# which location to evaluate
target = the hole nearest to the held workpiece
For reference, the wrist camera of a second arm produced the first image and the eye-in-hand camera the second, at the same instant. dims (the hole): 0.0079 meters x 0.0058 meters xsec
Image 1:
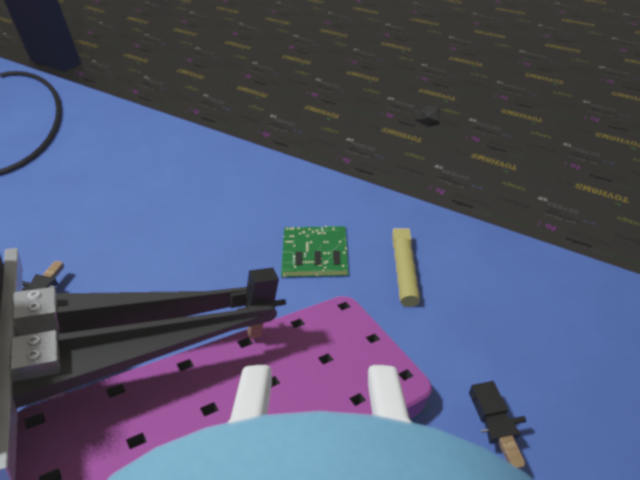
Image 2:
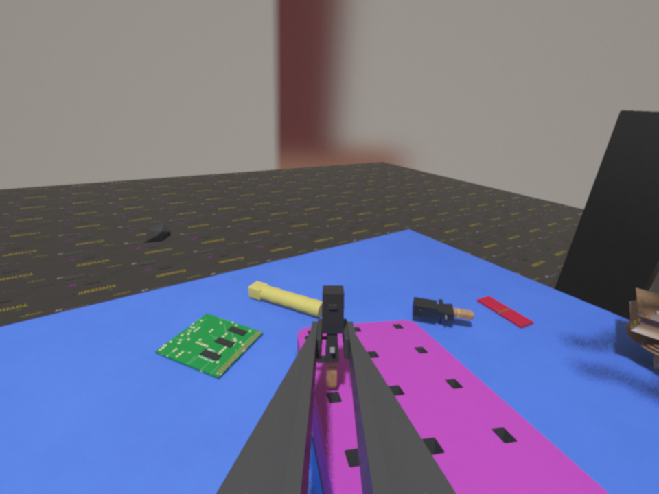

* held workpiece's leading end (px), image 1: (254, 335)
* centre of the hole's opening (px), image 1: (245, 342)
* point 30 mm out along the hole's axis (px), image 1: (250, 304)
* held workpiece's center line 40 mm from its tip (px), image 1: (262, 283)
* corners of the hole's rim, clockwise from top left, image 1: (236, 341), (249, 336), (253, 343), (241, 348)
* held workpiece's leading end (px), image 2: (331, 384)
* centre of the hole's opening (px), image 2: (334, 397)
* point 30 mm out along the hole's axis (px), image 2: (334, 335)
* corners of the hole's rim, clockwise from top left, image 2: (326, 392), (338, 391), (342, 402), (329, 403)
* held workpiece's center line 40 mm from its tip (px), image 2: (332, 302)
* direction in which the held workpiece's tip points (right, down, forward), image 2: [-0.02, 0.99, 0.16]
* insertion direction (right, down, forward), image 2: [-0.01, 0.99, 0.17]
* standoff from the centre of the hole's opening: 0.003 m
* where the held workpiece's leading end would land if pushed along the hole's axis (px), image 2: (331, 390)
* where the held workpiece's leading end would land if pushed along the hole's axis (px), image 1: (253, 339)
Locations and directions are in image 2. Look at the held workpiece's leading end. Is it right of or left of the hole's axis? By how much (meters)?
left, 0.001 m
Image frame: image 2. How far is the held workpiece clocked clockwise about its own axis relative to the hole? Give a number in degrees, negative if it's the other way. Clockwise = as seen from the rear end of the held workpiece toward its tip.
11
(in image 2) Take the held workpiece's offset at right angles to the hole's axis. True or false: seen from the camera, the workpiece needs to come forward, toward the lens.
True
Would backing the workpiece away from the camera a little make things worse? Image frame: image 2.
Yes
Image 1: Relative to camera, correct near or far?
Near
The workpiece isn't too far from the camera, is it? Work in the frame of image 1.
Yes, it is.
